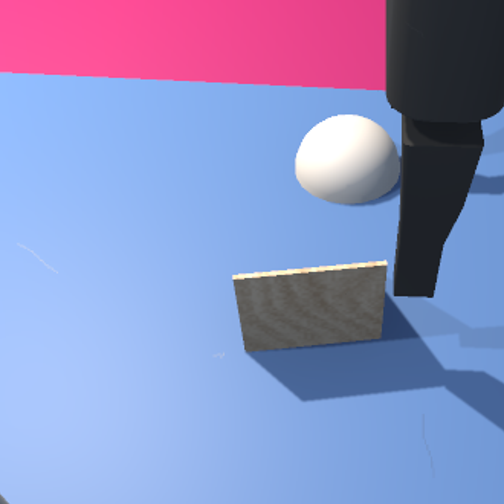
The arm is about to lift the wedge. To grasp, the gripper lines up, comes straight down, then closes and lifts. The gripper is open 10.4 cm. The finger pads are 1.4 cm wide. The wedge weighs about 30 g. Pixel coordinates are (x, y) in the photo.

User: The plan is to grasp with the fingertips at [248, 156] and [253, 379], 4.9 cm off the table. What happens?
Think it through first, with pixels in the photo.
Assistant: Way in: clear.
Between the pads: nothing. They close 0.5 cm short of it.
Answer: The fingers miss it, and close on air.
